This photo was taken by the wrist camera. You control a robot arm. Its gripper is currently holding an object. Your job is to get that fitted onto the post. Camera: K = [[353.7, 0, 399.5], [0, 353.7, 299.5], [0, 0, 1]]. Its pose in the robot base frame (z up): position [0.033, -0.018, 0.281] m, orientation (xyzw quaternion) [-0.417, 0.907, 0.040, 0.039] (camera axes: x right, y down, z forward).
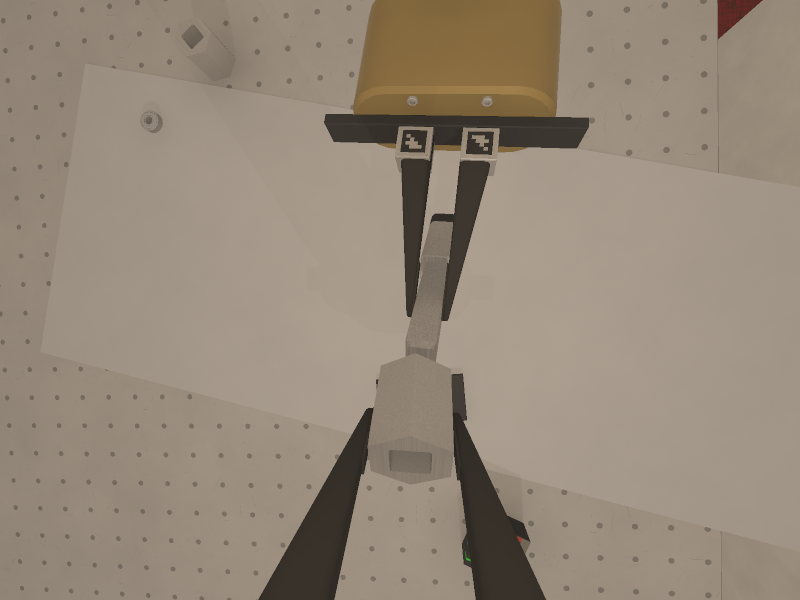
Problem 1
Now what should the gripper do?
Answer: Swing the object's tail end 6° to the left, pivoting on its leading end. Then slide it straight on.
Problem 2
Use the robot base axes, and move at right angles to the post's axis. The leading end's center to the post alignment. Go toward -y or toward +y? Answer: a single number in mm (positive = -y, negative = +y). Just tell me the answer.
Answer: -0.1
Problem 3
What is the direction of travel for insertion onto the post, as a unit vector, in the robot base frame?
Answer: [0.37, -0.46, -0.81]
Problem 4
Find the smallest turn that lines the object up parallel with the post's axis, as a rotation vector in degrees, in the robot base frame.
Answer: [-4, 3, -4]
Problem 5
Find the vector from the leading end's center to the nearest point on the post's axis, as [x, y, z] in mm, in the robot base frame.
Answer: [0.1, 0.1, 0.0]
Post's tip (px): [420, 355]
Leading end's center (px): [415, 379]
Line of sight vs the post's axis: 48°
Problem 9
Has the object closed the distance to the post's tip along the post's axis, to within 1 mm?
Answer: No
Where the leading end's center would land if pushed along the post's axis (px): [420, 355]
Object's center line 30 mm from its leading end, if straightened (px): [400, 454]
